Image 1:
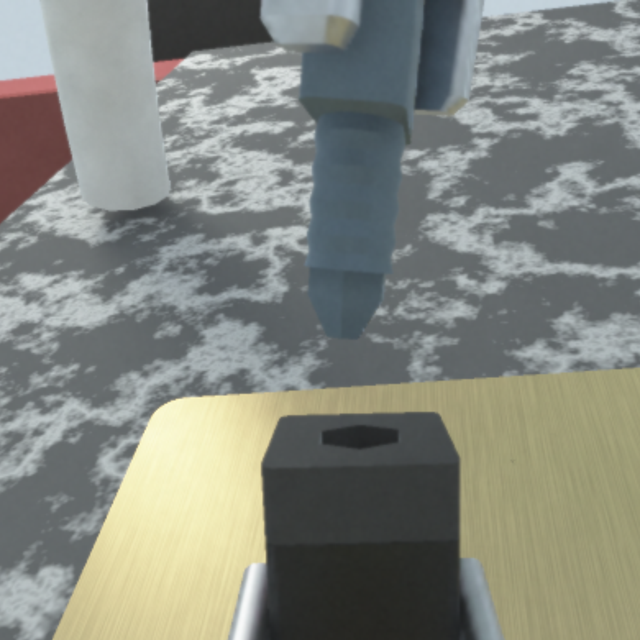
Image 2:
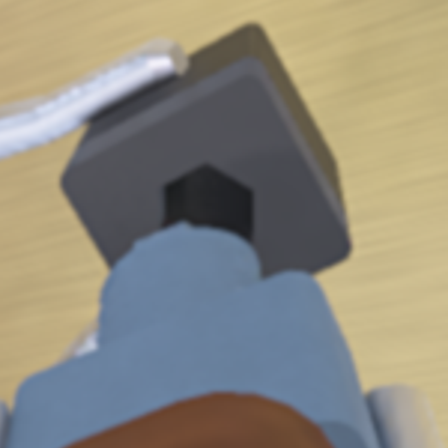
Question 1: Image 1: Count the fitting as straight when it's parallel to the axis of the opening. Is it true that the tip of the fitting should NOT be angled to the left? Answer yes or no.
yes
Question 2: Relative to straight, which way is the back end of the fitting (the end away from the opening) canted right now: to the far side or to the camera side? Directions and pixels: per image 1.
Far side
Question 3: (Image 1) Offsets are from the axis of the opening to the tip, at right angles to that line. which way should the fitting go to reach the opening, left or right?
right
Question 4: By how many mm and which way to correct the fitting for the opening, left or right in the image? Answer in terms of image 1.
2 mm right
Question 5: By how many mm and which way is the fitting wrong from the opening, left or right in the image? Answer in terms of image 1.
2 mm left
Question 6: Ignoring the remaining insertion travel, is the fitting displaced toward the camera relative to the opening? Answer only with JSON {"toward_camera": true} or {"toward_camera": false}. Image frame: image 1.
{"toward_camera": true}
